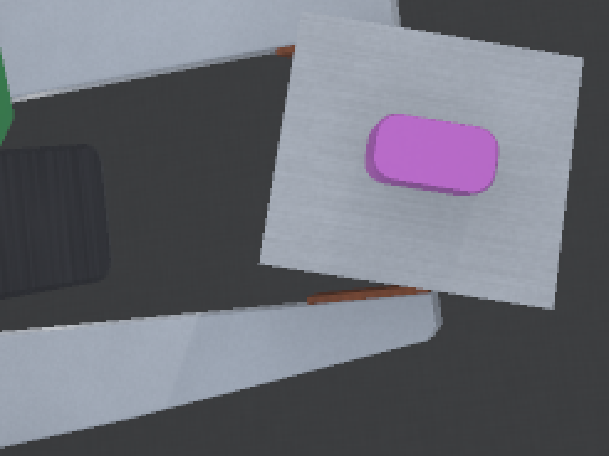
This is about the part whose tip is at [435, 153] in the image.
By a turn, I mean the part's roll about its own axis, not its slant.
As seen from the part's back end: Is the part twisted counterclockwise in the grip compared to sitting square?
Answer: yes

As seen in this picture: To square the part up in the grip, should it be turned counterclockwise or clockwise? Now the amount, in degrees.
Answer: counterclockwise, 16°
